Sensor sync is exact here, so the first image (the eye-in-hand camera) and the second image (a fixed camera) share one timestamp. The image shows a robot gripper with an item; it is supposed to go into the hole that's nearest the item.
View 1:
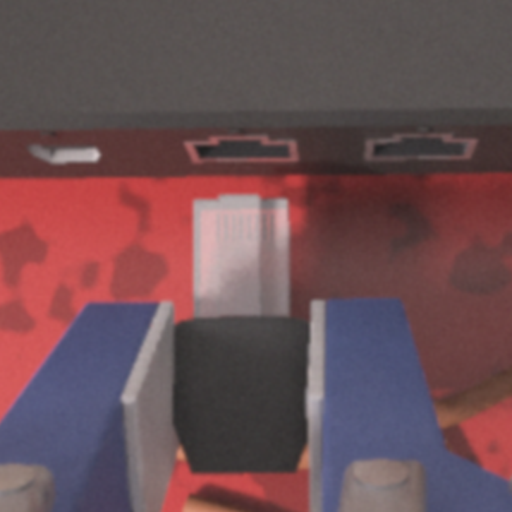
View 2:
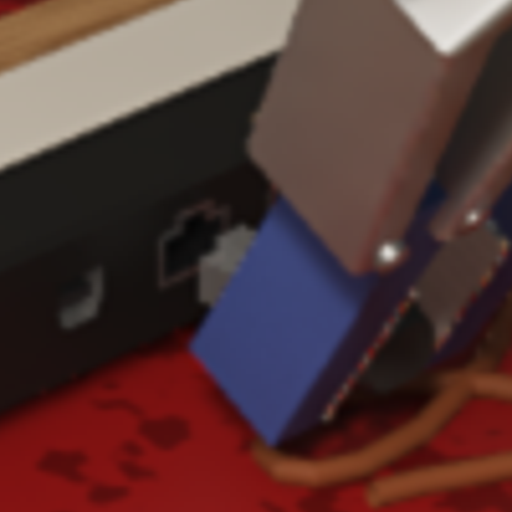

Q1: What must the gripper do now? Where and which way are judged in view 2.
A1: It's lined up and straight, so guide it straight in.
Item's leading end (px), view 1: (242, 204)
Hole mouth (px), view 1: (242, 151)
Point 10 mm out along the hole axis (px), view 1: (243, 229)
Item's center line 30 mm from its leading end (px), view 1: (243, 443)
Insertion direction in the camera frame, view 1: [-0.01, -0.99, 0.11]
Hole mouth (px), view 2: (193, 247)
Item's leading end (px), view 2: (227, 264)
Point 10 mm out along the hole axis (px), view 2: (243, 272)
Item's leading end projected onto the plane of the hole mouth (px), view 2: (193, 247)
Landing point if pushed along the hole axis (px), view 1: (242, 151)
